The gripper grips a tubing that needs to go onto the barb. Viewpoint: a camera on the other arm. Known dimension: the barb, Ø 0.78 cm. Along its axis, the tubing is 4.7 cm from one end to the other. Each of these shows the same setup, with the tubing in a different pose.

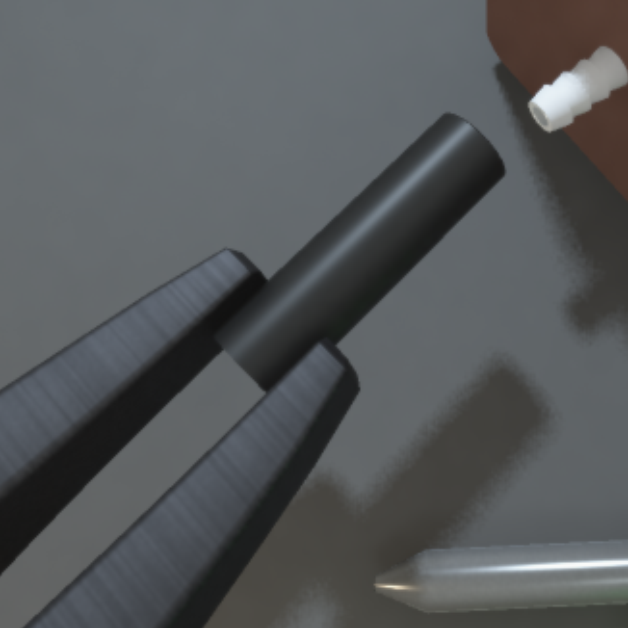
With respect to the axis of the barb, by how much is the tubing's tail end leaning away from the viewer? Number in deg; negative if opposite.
-3
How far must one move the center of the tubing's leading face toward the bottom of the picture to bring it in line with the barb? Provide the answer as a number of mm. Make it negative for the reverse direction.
2
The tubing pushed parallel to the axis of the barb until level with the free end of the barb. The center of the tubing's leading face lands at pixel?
(543,96)

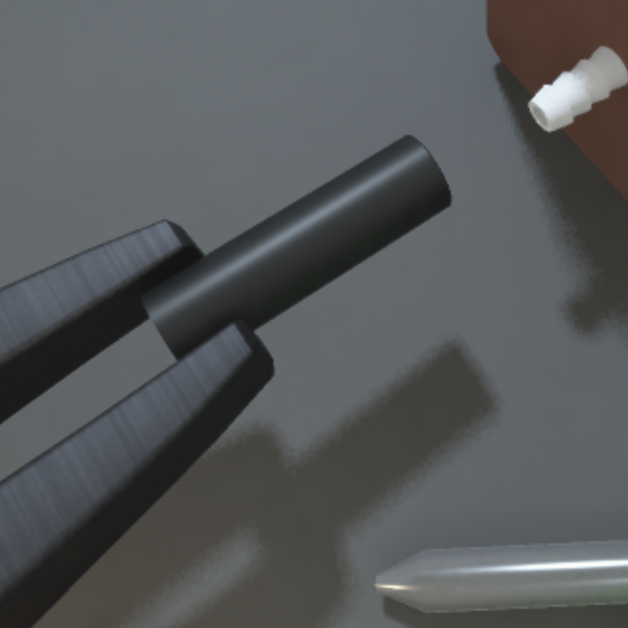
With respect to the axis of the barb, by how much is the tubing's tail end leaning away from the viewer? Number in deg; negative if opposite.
-3
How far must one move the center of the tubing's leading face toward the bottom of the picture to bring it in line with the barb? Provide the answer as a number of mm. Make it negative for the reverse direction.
3
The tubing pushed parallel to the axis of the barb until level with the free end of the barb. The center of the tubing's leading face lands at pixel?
(526,101)
